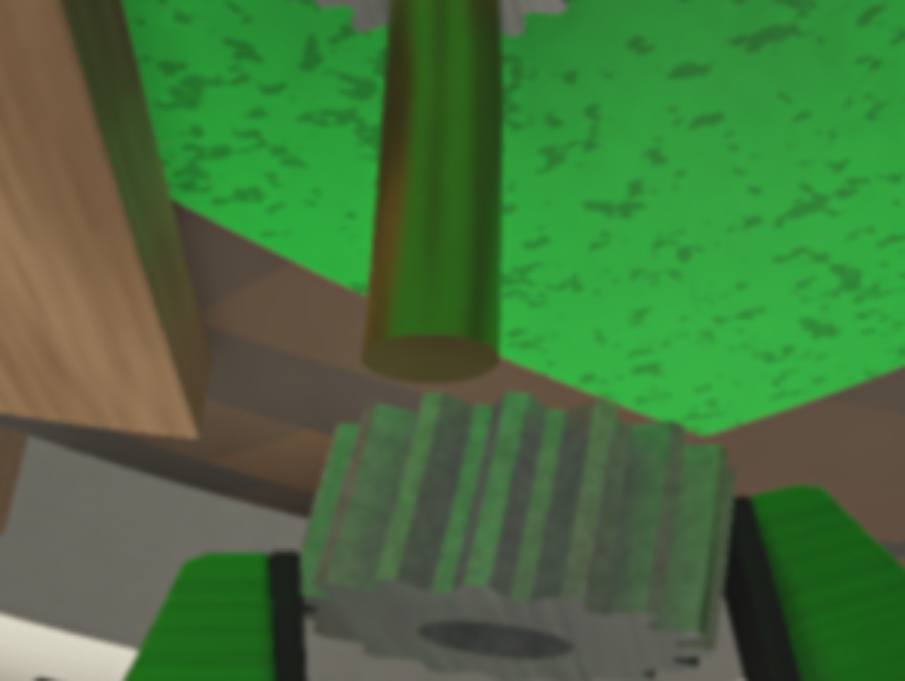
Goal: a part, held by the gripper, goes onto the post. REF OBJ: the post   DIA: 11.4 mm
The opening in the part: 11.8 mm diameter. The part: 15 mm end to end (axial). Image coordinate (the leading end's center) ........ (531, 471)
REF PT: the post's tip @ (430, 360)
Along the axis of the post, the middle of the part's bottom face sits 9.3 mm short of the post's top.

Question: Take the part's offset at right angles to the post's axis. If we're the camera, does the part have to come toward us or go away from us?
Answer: toward us
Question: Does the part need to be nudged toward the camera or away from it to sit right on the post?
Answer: Toward it
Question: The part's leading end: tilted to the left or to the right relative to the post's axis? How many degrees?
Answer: Right, 8 degrees
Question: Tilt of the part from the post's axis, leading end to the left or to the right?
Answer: Right
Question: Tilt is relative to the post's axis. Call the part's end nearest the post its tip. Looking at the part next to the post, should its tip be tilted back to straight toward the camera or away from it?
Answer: Its tip should be tilted back toward the camera.
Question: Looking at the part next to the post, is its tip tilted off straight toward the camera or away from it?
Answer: Its tip is tilted off away from the camera.
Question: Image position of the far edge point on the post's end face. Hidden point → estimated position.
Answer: (431, 383)
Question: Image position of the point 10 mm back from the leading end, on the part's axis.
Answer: (509, 581)
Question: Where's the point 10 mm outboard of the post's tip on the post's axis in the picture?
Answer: (423, 469)
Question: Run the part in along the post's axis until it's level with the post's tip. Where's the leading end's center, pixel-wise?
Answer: (533, 371)
